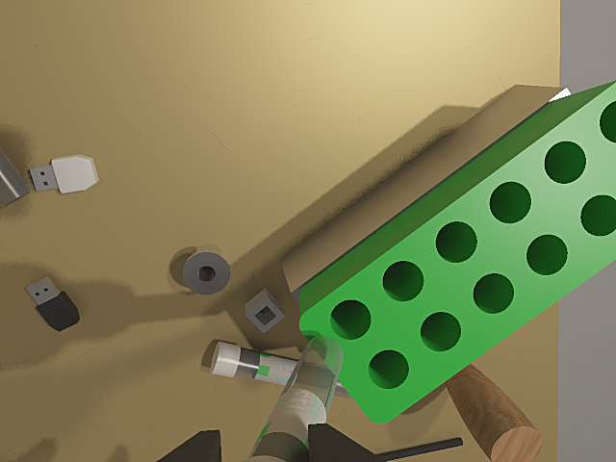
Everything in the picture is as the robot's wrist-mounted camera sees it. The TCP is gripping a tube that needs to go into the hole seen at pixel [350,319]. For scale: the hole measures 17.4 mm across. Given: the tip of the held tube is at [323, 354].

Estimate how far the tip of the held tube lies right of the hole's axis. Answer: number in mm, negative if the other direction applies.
-14

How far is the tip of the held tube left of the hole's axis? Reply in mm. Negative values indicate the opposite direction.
+14

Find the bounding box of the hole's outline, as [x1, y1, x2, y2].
[330, 299, 371, 339]

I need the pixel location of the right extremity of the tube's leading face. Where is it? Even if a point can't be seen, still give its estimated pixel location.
[341, 351]

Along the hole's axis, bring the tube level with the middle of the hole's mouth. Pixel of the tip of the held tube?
[323, 348]

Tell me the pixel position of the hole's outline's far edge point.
[354, 339]

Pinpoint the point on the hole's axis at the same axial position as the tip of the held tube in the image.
[352, 325]

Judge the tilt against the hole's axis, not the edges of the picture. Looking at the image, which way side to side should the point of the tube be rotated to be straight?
Left

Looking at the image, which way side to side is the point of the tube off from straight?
Right

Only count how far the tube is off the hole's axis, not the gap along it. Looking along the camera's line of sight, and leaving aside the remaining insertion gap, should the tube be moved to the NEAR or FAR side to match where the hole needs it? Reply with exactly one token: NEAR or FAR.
NEAR
